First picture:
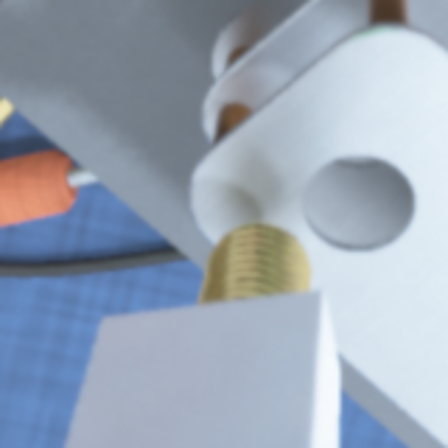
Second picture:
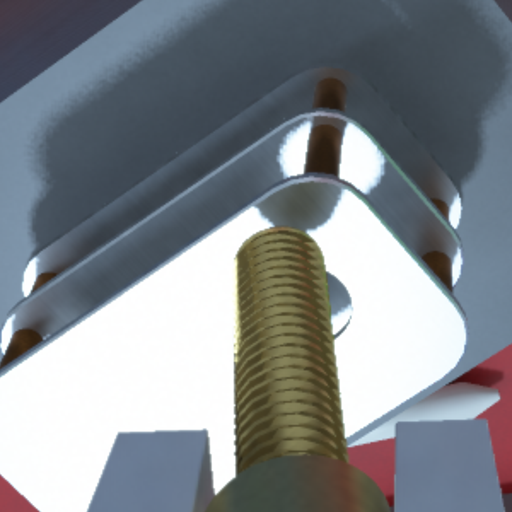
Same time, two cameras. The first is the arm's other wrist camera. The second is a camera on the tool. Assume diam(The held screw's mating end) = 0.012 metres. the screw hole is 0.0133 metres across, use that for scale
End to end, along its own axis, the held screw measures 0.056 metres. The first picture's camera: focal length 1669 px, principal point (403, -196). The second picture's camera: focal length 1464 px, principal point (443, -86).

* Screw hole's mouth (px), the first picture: (359, 204)
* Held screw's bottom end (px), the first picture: (259, 267)
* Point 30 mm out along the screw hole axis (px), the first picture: (357, 376)
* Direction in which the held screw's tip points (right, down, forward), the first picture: [0.00, -0.23, 0.97]
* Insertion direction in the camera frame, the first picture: [-0.02, -0.34, 0.94]
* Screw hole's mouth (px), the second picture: (303, 307)
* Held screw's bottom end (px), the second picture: (278, 264)
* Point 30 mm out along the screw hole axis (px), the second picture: (285, 463)
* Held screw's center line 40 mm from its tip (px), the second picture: (293, 485)
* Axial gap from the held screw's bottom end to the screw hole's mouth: 7.2 mm
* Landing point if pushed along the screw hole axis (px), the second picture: (283, 233)
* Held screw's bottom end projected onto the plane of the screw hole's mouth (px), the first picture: (263, 230)
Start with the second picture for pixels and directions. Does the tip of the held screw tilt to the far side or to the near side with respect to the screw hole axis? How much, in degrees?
Far side, 1°
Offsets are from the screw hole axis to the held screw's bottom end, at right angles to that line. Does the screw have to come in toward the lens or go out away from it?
out
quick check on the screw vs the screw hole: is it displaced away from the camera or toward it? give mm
toward the camera, 11.0 mm
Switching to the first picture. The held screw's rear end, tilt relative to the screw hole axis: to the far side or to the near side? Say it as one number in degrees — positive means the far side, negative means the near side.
-7
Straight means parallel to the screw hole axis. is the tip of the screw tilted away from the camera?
yes
